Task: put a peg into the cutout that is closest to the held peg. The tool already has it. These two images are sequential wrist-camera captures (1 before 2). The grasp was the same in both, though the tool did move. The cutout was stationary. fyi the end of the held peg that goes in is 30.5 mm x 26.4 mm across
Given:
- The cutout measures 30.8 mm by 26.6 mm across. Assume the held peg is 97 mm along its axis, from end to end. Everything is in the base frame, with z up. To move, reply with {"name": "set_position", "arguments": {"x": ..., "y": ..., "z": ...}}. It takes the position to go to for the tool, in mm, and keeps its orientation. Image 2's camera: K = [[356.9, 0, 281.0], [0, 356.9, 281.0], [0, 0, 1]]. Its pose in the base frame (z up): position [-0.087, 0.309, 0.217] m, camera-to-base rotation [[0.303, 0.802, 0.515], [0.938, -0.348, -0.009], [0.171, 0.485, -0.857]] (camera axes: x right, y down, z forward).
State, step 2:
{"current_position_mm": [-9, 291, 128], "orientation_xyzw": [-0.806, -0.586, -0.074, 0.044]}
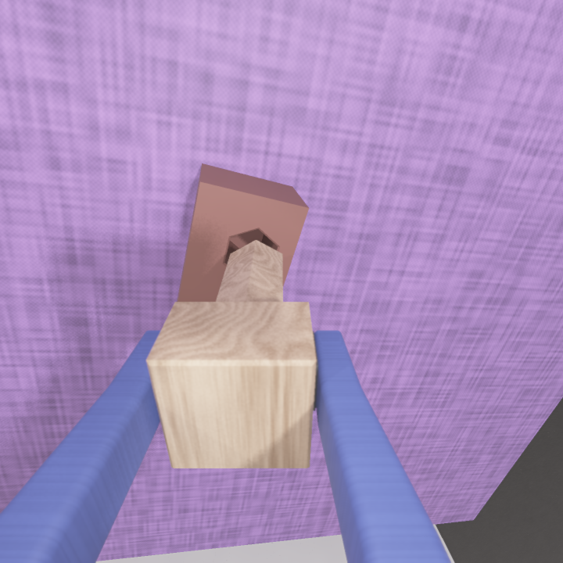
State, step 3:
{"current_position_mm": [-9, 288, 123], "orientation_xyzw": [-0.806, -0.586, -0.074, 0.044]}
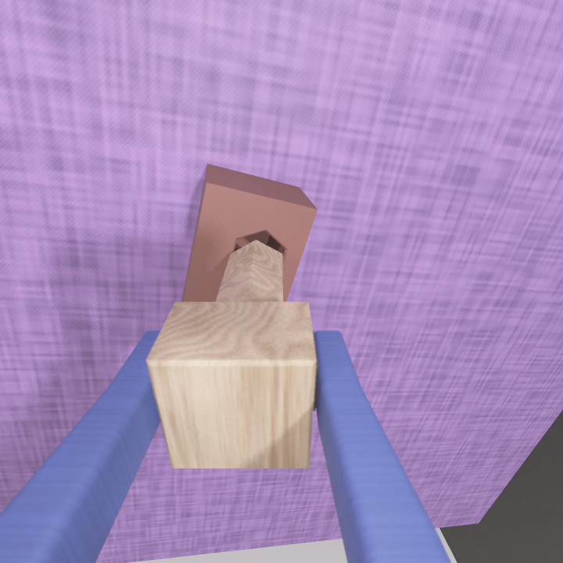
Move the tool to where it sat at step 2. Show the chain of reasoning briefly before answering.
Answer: Now at [-9, 288, 123]
Move by [0, 3, 5]
x: -9 + 0 = -9
y: 288 + 3 = 291
z: 123 + 5 = 128
=> {"name": "set_position", "arguments": {"x": -9, "y": 291, "z": 128}}

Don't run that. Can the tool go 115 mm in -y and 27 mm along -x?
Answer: {"name": "set_position", "arguments": {"x": -36, "y": 173, "z": 123}}
